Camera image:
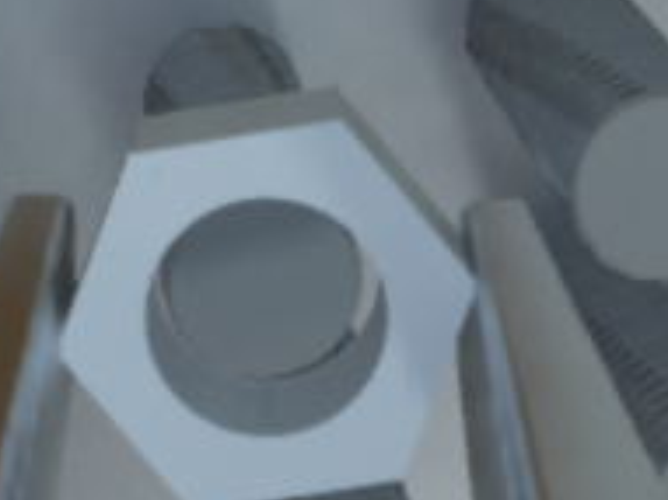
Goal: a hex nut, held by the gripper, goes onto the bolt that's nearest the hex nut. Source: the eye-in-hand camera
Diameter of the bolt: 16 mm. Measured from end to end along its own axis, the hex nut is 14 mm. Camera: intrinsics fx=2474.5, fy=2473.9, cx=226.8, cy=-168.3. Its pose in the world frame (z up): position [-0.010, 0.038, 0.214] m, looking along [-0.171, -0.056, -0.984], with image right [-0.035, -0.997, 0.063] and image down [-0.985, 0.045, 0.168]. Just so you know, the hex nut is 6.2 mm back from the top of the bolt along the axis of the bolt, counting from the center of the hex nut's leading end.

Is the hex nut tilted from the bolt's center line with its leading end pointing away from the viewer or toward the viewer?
away
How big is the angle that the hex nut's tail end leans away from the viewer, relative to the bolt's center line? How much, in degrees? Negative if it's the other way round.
-6
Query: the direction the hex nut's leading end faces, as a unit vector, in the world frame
[-0.10, -0.08, -0.99]
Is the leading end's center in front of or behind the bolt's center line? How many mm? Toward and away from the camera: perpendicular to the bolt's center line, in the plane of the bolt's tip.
3.5 mm in front
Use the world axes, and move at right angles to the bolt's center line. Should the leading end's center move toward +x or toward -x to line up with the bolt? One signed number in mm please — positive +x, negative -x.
-3.6
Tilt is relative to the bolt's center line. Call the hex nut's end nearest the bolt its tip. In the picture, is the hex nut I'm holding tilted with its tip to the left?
No
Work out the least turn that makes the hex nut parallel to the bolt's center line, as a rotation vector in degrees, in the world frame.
[4, -5, 0]
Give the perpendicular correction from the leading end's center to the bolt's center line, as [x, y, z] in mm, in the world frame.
[-3.6, -0.2, 0.0]
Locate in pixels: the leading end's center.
(266, 268)
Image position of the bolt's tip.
(263, 284)
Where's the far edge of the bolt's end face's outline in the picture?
(283, 370)
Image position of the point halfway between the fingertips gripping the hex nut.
(266, 273)
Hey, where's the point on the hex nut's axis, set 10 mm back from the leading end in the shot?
(266, 304)
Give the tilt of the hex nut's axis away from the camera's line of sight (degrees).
14
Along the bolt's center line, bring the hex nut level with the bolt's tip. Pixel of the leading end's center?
(260, 240)
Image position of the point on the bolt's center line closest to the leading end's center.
(270, 313)
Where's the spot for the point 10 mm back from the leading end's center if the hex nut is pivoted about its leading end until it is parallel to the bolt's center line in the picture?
(277, 316)
